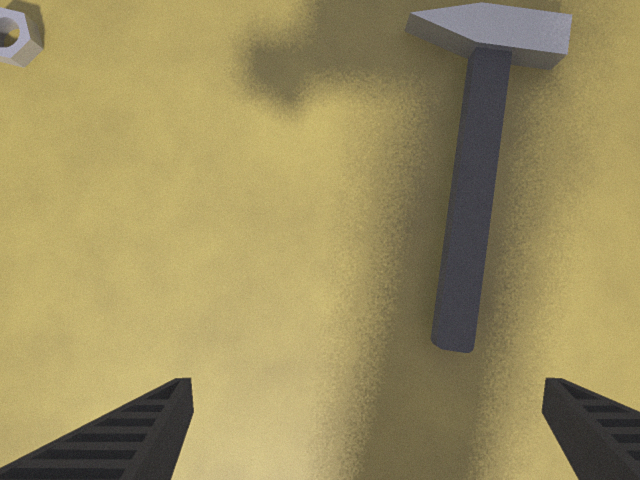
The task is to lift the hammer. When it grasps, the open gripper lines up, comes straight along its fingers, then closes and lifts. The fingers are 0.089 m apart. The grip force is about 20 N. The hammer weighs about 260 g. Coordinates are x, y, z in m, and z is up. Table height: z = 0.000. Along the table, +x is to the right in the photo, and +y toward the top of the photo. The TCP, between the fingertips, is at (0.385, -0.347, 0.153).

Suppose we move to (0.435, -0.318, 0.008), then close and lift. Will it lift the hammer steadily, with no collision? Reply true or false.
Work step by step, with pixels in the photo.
Open fingertips: (356, 278) and (526, 277)
Their height above the table: 0.008 m
Way in: clear.
The fingers overlap it by 0.010 m from their tips.
Width at the pads: 0.022 m
Once gripped, the pads press on it about 10° from head-on.
Weight: about 260 g
Center of mass: (495, 53)
That's more twist than the pads can resist.
Answer: false
